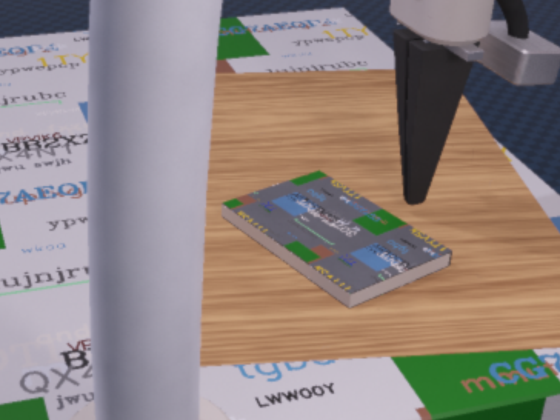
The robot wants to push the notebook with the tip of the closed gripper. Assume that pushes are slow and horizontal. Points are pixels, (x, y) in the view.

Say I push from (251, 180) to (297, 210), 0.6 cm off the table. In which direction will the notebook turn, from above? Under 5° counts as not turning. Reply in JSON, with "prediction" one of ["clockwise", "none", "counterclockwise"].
{"prediction": "none"}

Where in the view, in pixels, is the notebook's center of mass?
(332, 233)

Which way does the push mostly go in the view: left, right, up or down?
right
